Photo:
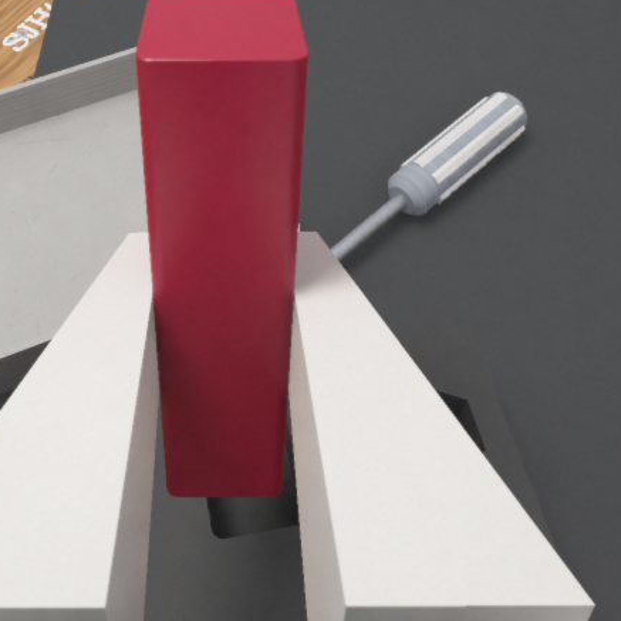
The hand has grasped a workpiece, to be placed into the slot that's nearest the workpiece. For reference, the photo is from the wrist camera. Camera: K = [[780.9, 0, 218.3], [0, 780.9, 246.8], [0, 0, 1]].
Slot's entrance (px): (249, 466)
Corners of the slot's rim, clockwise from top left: (192, 415), (281, 399), (310, 522), (213, 541)
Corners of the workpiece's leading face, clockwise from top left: (173, 382), (274, 381), (283, 497), (165, 498)
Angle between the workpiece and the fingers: 90°
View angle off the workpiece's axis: 41°
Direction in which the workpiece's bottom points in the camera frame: [0.01, 0.82, 0.57]
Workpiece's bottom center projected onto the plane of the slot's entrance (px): (231, 489)
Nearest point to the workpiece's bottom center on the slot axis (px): (244, 409)

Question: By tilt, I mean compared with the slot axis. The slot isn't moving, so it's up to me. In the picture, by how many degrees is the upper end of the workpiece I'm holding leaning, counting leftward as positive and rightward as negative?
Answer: -4°

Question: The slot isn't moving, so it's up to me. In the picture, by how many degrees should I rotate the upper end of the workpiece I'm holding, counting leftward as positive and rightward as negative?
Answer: 4°

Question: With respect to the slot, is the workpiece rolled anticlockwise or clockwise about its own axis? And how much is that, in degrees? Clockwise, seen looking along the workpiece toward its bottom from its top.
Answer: Clockwise, 9°

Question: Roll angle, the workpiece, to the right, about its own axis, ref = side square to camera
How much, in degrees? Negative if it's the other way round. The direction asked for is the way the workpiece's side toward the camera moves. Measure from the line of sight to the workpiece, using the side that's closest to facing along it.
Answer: 0

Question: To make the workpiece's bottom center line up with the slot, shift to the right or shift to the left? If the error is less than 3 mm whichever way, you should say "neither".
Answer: Right

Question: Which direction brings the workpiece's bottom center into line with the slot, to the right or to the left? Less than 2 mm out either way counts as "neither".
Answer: Right

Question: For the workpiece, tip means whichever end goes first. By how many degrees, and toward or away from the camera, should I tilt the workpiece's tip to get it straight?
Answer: 21 degrees, away from the camera.

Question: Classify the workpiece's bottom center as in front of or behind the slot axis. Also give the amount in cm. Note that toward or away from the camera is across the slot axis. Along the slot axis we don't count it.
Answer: In front, 0.53 cm

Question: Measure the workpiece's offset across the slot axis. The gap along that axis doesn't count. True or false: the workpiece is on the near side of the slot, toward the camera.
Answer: True
